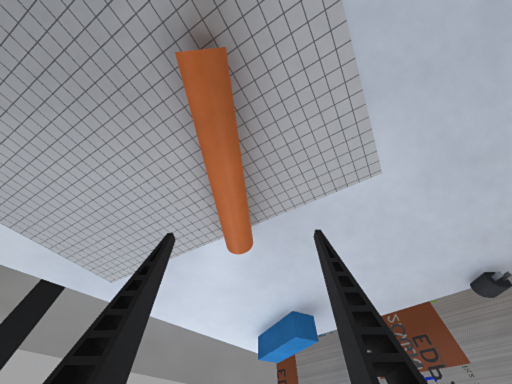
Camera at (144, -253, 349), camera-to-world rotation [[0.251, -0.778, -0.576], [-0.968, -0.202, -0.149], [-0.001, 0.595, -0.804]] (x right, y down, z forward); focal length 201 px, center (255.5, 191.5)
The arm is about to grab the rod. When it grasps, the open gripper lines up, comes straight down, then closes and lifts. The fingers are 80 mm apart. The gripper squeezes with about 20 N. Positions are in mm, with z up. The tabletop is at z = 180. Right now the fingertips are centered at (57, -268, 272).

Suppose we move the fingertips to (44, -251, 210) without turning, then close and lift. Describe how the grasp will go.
It slips out as the fingers close.

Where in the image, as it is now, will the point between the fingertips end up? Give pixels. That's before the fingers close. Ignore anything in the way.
(223, 185)

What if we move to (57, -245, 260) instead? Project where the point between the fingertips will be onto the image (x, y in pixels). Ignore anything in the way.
(207, 213)

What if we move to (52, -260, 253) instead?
(230, 215)

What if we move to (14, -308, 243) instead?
(281, 249)

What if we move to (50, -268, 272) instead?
(241, 242)
